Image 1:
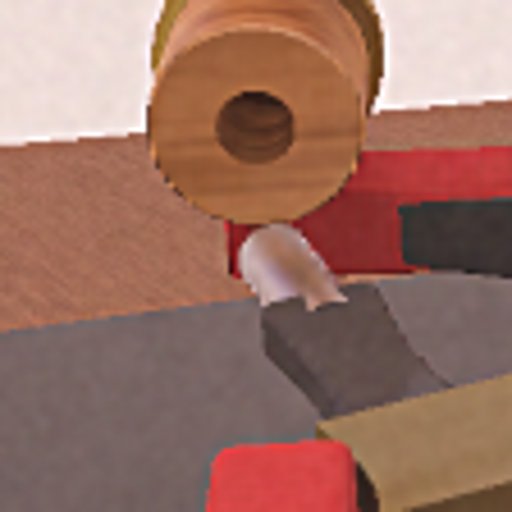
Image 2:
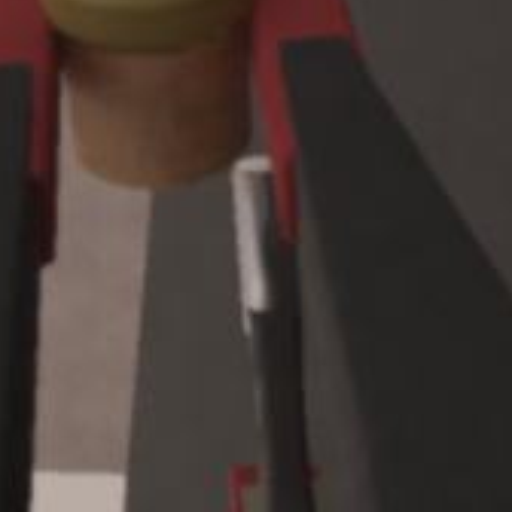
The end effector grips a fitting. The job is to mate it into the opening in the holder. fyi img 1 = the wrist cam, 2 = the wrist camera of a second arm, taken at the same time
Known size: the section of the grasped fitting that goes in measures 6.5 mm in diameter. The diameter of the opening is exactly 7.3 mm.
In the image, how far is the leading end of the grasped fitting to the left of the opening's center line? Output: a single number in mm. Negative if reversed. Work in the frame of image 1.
-3
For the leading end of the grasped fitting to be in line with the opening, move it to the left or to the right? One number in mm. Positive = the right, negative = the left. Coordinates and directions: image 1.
-3
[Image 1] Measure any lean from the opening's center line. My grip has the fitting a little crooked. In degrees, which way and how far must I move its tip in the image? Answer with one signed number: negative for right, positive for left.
-19.7°
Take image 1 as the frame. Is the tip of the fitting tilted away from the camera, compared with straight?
Yes
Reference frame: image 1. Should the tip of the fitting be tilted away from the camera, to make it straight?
No
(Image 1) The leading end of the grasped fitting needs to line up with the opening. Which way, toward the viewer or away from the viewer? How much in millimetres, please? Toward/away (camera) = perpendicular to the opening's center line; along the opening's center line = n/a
10 mm toward
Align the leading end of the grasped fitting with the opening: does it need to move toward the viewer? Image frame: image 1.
Yes
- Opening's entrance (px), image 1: (255, 128)
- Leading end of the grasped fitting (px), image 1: (270, 253)
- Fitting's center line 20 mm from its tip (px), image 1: (340, 346)
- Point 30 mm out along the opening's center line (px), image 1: (228, 271)
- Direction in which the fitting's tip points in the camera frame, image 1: [-0.42, -0.32, 0.85]
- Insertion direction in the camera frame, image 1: [-0.08, -0.36, 0.93]
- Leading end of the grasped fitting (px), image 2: (261, 163)
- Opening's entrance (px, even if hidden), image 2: (161, 135)
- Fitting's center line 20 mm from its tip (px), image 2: (275, 345)
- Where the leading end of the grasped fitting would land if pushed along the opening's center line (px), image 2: (260, 131)
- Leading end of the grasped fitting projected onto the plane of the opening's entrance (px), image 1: (273, 234)
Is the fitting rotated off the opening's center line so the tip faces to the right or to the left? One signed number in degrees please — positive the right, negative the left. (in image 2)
-0.9
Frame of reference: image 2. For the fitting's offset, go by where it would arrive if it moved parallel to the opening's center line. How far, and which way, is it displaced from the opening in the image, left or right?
11 mm right
